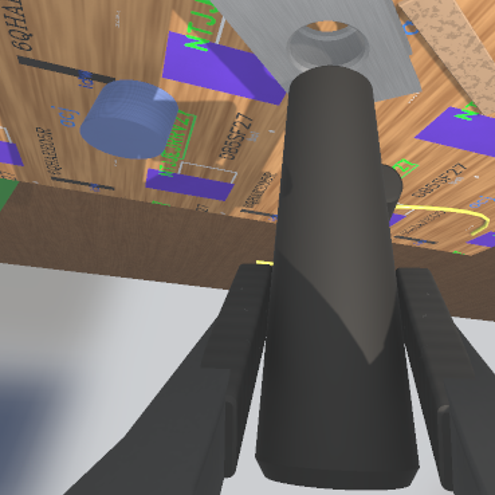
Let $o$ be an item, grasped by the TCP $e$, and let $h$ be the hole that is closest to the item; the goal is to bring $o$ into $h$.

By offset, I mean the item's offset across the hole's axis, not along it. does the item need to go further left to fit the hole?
yes

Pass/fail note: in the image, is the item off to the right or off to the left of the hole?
Off to the right

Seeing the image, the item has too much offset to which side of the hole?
The right
